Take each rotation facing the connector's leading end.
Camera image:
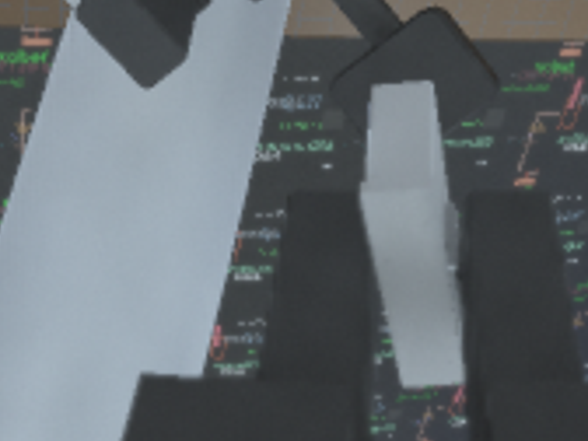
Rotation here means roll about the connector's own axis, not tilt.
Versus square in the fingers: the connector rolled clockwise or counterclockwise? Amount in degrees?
clockwise, 6°
